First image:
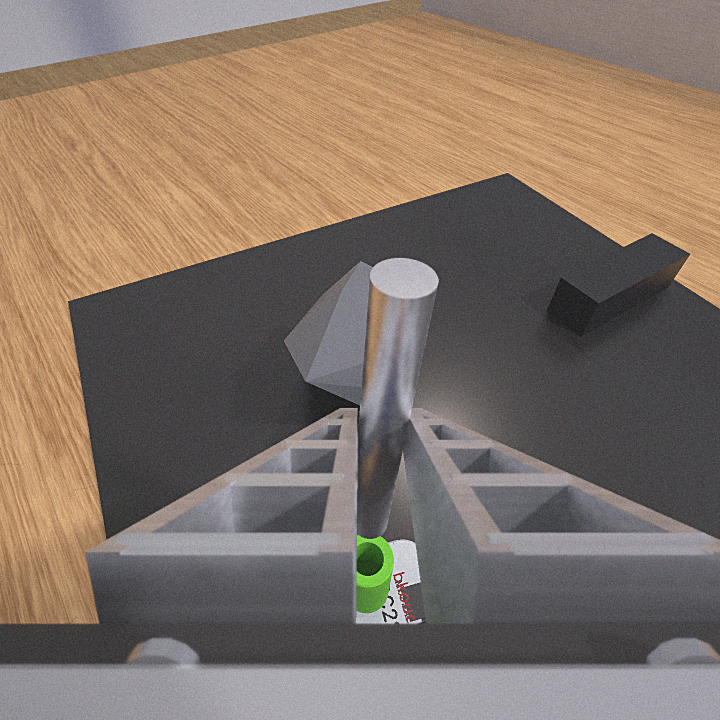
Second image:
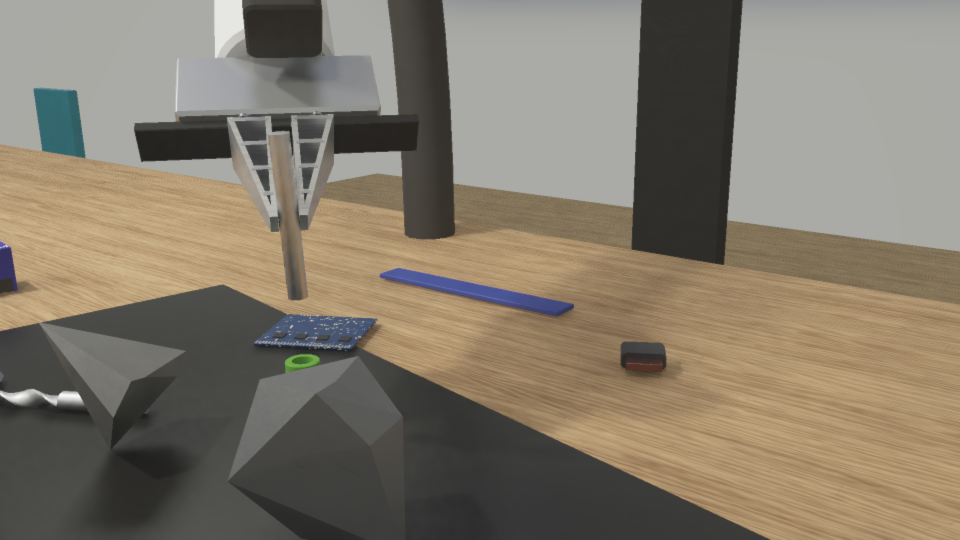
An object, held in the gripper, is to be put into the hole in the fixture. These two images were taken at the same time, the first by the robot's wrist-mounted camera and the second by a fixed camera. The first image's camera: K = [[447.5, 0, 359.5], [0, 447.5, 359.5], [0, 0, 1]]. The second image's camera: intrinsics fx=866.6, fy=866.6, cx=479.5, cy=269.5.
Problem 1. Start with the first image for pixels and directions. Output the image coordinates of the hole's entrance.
(367, 558)
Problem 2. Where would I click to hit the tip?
(369, 521)
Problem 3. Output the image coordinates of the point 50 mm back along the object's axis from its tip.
(387, 395)
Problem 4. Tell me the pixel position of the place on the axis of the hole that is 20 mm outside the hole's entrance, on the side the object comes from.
(368, 535)
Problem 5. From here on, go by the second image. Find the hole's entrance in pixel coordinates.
(302, 360)
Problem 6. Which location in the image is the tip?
(298, 296)
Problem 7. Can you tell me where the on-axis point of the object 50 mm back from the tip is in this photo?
(285, 190)
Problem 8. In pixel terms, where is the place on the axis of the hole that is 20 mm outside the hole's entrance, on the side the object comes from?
(299, 319)
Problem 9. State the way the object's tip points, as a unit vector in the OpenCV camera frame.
[0.04, 0.94, 0.33]
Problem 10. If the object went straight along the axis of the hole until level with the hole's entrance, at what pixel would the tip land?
(302, 360)
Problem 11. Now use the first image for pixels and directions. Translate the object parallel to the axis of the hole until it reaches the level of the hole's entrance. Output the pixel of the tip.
(367, 559)
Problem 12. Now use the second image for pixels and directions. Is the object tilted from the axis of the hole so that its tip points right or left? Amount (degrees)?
right, 3°
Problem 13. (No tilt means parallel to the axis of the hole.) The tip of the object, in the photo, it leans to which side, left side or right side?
right
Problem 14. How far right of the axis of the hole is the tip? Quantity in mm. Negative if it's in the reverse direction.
0.0
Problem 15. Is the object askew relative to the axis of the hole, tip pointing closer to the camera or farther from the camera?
farther
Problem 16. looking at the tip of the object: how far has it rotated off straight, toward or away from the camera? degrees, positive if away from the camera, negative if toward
+3°
